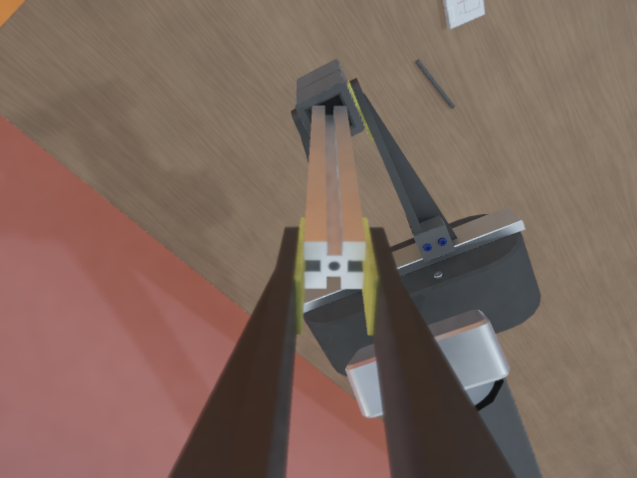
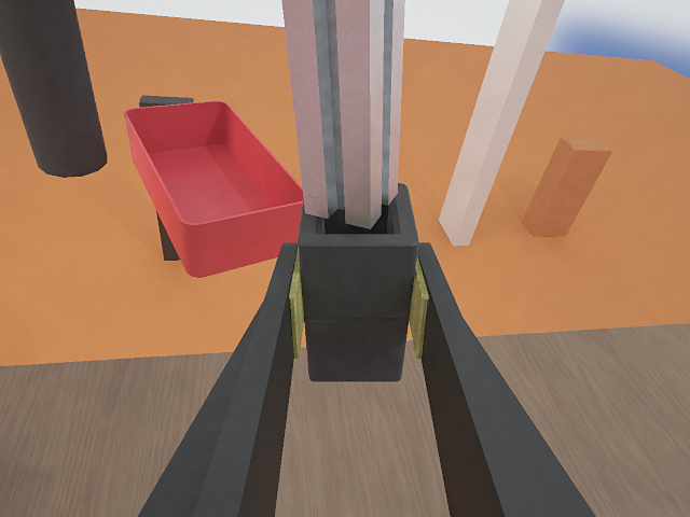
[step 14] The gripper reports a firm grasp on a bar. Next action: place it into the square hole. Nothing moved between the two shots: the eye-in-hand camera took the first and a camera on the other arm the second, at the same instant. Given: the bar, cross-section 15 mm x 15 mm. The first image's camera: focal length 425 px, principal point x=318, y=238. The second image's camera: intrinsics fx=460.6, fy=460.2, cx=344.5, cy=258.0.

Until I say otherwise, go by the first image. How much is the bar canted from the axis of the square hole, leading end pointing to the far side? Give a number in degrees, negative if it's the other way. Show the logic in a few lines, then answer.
Leading end at x=329, y=122
50 mm back along its center line: x=330, y=172
If it were straight, that would be at x=336, y=170
The difference has a component of 0.9 px to the far side
At about 2.59 px/mm, that's 0.9 / 2.59 = 0.3 mm
Its back end leans asin(0.3 / 50) = 0° that way
Final answer: 0
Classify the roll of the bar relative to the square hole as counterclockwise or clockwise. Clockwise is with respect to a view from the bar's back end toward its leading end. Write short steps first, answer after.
Across its leading end, its midline runs from x=312, y=122 to x=345, y=122
Matched to the square hole, that would run from x=314, y=129 to x=344, y=115
So it's rolled about 26° clockwise
Final answer: clockwise
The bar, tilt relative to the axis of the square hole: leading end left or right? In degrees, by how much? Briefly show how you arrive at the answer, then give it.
Leading end at x=329, y=122
50 mm back along its center line: x=330, y=172
If it were straight, that would be at x=336, y=170
The difference has a component of 5.3 px left
At about 2.84 px/mm, that's 5.3 / 2.84 = 1.9 mm
Its back end leans asin(1.9 / 50) = 2° that way, so its leading end points right
Final answer: 2 degrees right
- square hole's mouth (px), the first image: x=330, y=118
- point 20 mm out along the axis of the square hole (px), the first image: x=333, y=134
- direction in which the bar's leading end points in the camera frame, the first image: [0.01, -0.58, 0.82]
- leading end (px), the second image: x=352, y=202
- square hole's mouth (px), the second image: x=357, y=210
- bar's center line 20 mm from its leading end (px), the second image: x=349, y=112
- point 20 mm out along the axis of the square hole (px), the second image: x=359, y=123
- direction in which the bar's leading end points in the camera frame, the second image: [0.04, 0.78, 0.63]
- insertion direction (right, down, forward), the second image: [0.00, 0.77, 0.63]
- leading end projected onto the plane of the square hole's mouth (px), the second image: x=352, y=212
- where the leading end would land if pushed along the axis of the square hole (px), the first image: x=328, y=120
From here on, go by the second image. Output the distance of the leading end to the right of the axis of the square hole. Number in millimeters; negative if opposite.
-1.1
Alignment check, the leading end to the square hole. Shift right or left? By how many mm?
1.1 mm right
